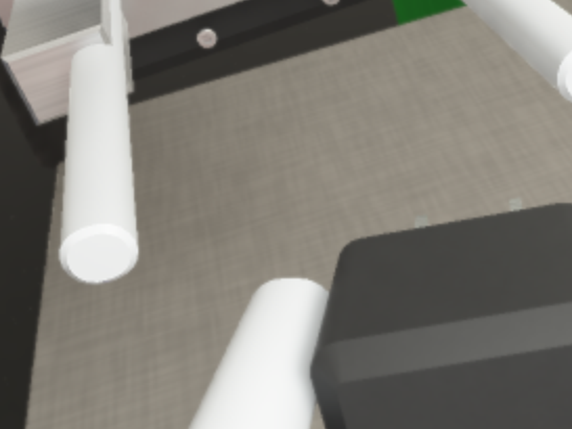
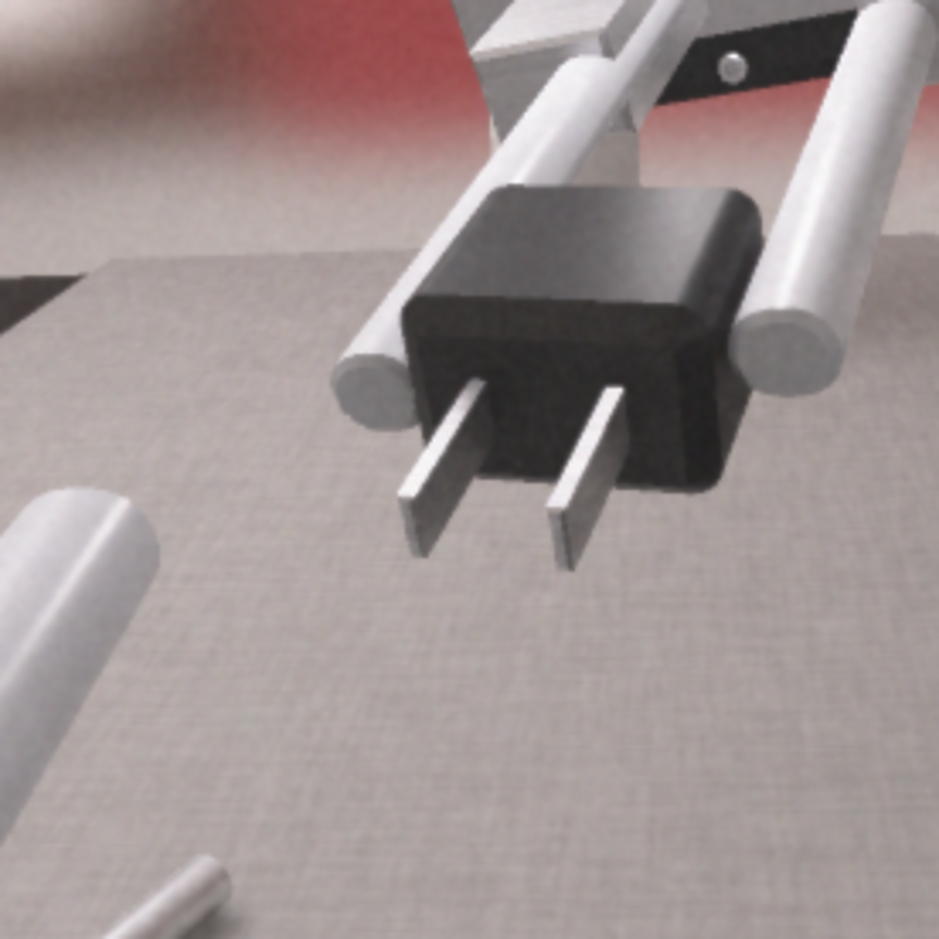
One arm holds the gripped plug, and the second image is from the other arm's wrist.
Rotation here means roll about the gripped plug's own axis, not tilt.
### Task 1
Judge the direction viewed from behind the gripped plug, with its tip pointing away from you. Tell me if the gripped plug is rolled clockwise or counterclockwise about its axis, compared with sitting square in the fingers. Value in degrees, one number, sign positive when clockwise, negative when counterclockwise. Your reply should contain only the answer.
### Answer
-10

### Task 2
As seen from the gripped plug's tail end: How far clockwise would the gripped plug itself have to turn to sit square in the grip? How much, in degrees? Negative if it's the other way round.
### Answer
10

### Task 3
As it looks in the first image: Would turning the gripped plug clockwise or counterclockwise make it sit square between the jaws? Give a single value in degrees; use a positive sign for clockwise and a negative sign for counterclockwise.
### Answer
10

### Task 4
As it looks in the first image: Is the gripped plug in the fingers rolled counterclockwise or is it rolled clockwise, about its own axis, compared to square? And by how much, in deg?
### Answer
Counterclockwise, 10°
